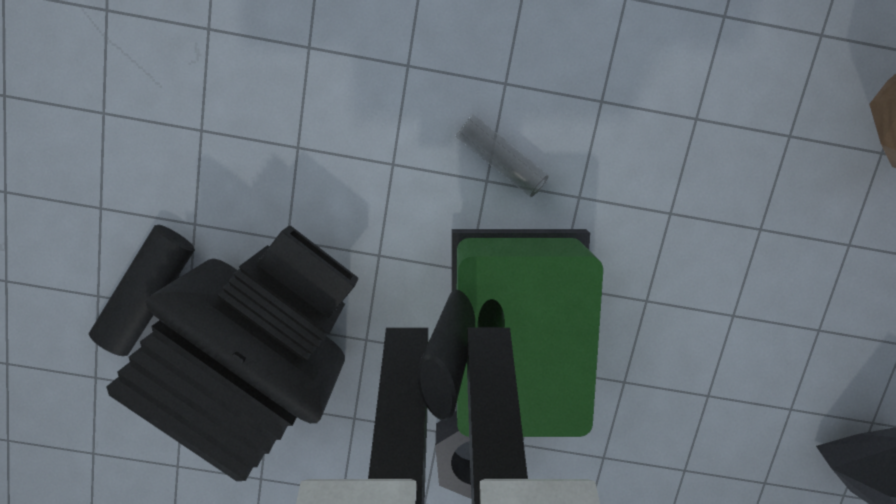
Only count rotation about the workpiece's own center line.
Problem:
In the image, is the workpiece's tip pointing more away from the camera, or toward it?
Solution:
away
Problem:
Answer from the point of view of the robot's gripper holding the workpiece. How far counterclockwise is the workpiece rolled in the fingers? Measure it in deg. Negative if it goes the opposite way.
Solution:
14
